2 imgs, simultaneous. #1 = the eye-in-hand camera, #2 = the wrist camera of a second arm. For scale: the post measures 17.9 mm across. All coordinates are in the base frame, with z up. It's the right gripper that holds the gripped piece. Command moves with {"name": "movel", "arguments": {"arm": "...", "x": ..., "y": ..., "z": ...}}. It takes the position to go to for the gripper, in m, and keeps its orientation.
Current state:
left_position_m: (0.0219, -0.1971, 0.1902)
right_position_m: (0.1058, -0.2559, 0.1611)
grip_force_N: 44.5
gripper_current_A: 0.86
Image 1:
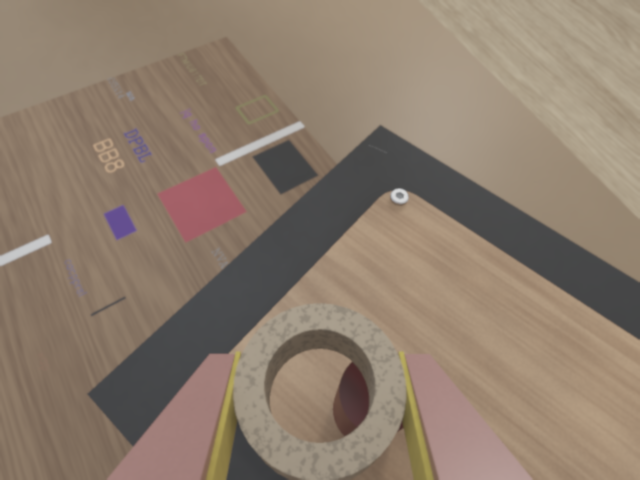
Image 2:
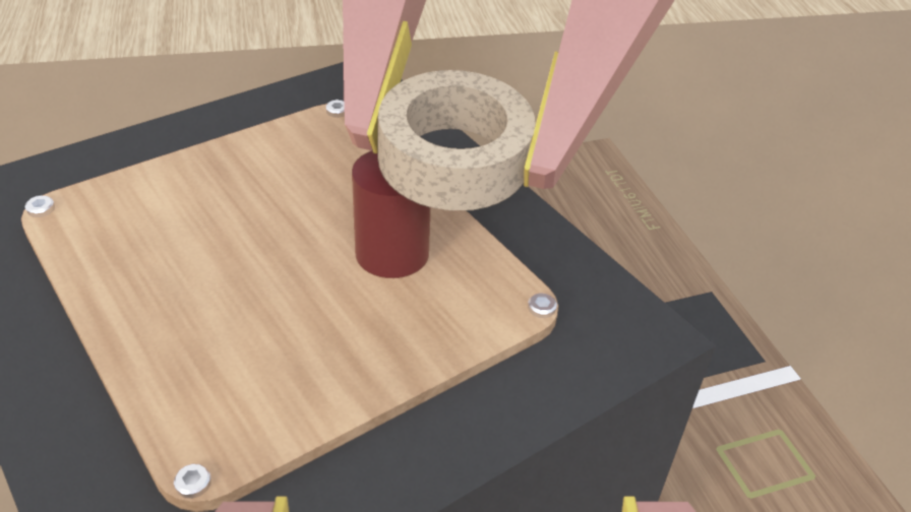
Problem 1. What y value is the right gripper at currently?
-0.2559 m
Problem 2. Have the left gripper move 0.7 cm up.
{"name": "movel", "arguments": {"arm": "left", "x": 0.0219, "y": -0.1971, "z": 0.1972}}
